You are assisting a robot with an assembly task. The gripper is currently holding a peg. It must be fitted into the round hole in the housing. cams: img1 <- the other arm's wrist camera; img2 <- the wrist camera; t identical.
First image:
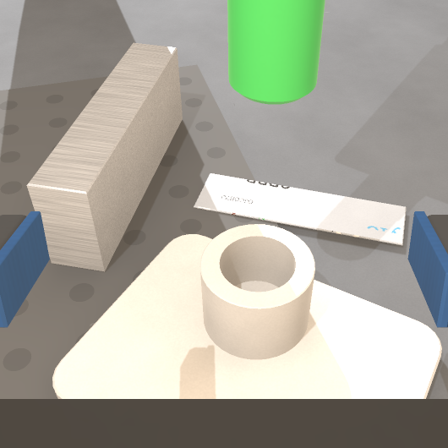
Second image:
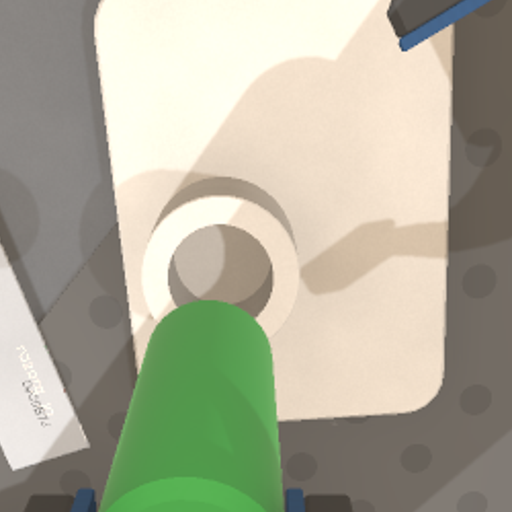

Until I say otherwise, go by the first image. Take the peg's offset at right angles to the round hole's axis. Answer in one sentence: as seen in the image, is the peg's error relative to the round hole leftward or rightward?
Its error is rightward.
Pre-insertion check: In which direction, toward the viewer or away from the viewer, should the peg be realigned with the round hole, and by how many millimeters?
Away from the viewer, 1.0 mm
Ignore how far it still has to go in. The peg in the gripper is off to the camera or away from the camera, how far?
To the camera, 1.0 mm.
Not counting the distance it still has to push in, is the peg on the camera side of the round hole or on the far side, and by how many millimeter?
On the camera side, 1.0 mm.
